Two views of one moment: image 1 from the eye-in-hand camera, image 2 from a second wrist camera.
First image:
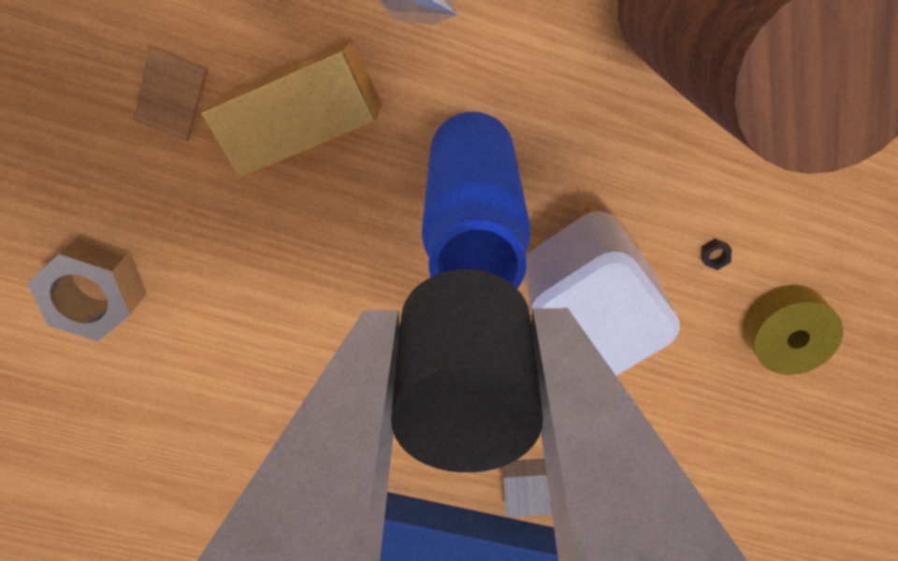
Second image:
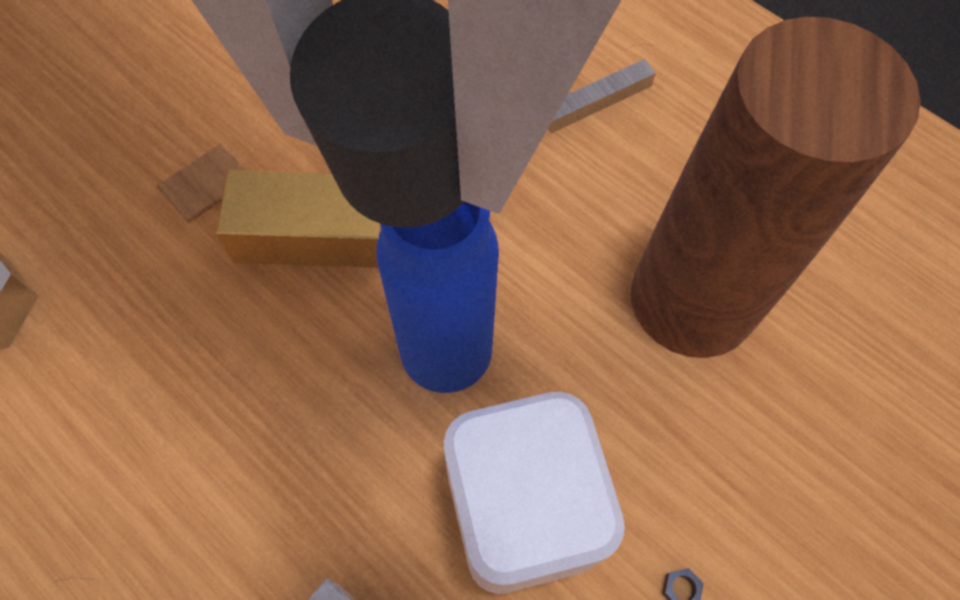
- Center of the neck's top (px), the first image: (477, 266)
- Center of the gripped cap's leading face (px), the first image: (465, 320)
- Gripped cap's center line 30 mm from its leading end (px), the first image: (466, 421)
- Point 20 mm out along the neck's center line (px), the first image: (479, 307)
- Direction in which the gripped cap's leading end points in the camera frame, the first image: [0.01, -0.59, 0.80]
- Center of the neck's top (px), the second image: (434, 208)
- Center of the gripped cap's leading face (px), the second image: (408, 158)
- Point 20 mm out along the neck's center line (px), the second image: (429, 155)
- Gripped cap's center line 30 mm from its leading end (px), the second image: (382, 70)
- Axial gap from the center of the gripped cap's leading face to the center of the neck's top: 21 mm
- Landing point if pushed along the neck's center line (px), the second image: (415, 213)
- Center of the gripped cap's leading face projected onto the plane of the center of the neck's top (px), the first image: (464, 276)
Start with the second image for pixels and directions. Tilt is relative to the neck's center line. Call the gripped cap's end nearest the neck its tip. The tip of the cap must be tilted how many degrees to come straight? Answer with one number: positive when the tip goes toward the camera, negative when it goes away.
+7°
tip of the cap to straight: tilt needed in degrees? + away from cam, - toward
-7°
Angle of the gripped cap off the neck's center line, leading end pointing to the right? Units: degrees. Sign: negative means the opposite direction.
4
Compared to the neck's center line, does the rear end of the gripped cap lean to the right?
No
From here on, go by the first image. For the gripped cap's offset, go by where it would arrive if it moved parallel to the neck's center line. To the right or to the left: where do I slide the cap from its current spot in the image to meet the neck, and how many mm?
To the right, 3 mm
